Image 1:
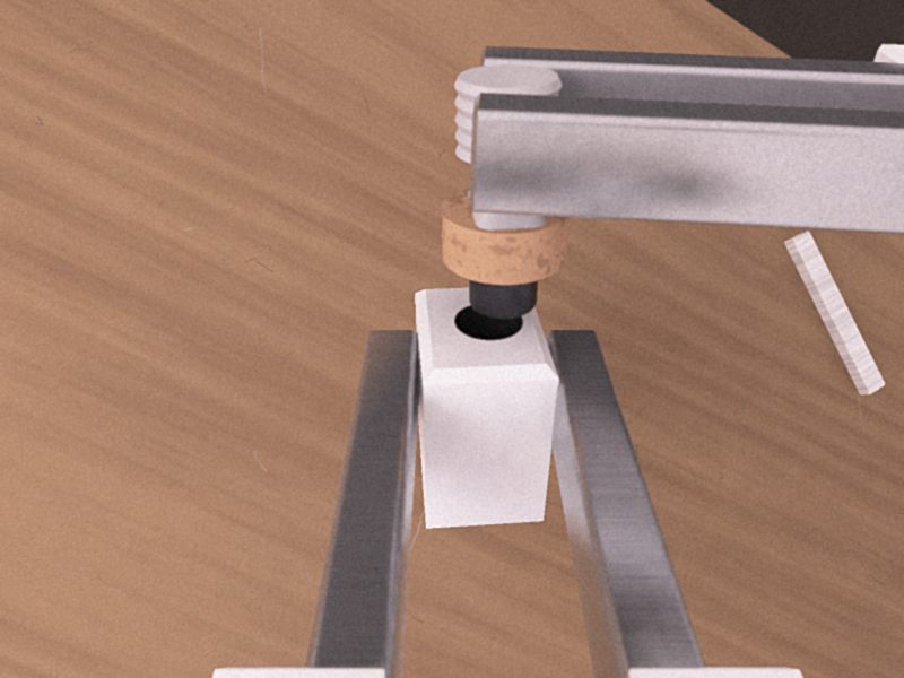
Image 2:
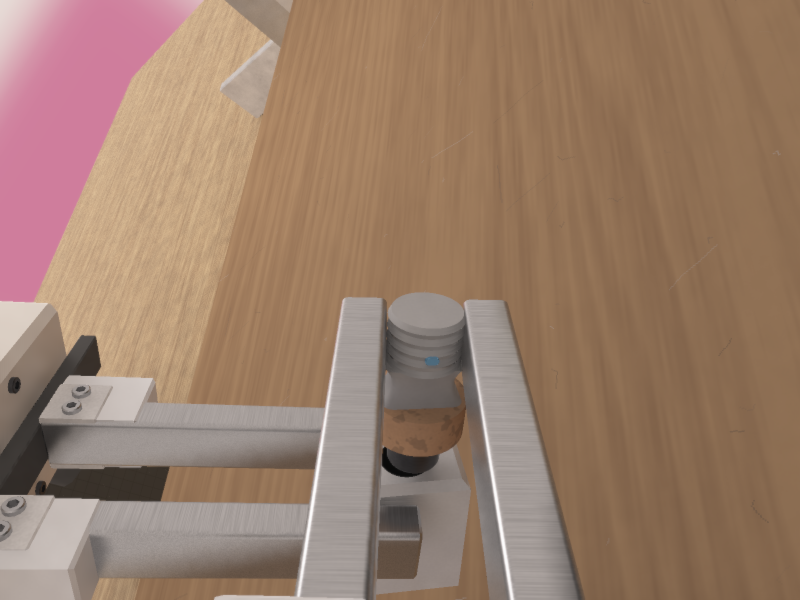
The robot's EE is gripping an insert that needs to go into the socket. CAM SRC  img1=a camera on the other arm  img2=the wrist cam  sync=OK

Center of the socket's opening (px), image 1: [488, 320]
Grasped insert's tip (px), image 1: [502, 302]
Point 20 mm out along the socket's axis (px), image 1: [491, 241]
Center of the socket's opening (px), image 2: [405, 457]
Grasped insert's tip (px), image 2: [412, 455]
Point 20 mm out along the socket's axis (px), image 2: [408, 405]
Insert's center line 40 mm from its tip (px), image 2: [424, 339]
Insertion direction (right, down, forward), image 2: [-0.04, 0.87, 0.50]
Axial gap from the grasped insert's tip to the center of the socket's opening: 3.9 mm
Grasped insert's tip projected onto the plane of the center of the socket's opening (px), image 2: [412, 465]
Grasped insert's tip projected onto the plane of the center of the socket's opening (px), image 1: [502, 316]
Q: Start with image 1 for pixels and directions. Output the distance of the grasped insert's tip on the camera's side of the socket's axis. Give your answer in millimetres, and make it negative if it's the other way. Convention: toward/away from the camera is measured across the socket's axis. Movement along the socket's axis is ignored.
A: -2.0
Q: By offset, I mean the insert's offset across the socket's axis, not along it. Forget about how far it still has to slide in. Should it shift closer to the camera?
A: Yes
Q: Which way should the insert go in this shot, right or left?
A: It should go left.
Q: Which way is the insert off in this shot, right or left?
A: It's off to the right.
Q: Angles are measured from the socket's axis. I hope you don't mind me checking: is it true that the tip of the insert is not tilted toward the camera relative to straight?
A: No
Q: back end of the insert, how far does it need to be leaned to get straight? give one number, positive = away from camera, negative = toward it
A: -2°
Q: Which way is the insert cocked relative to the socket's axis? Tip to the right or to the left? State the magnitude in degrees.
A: Right, 1 degree
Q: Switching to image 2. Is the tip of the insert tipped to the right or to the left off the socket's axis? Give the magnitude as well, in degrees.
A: Left, 1 degree
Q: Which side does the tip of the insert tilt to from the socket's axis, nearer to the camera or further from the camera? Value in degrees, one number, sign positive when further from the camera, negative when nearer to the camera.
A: -1
